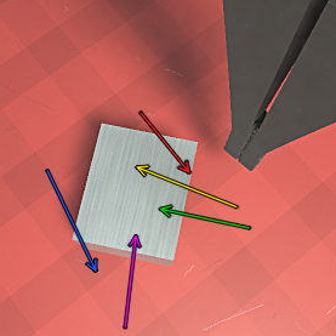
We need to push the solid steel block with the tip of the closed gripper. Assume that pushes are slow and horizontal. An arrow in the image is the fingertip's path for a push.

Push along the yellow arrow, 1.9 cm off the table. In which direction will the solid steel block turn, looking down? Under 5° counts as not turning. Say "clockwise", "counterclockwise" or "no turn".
counterclockwise
